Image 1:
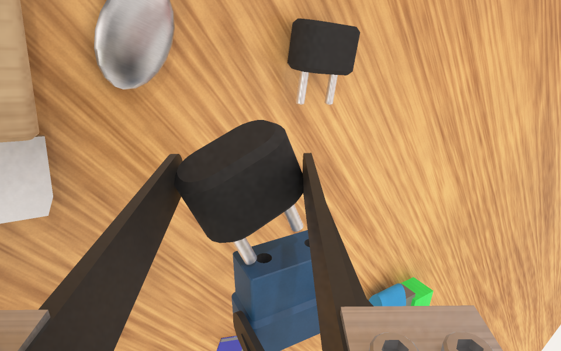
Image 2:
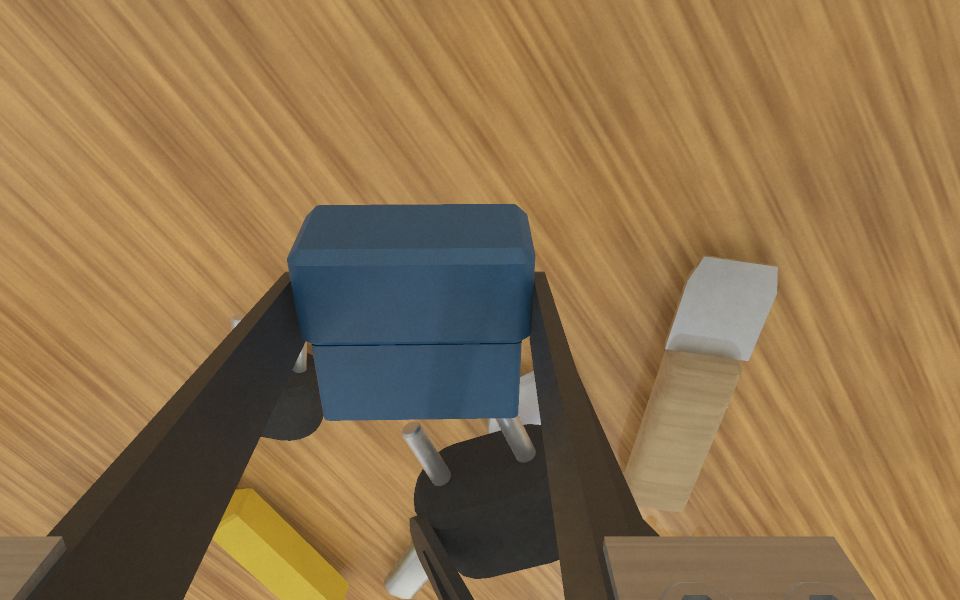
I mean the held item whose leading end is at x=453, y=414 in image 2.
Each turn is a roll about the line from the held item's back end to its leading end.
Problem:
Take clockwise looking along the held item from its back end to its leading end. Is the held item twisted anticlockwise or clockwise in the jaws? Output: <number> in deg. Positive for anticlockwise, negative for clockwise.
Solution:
29.5
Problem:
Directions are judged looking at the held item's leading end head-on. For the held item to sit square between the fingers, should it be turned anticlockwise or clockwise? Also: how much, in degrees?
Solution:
29.5° anticlockwise
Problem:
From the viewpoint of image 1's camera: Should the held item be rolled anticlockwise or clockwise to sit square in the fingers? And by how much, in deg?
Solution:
29.5° clockwise
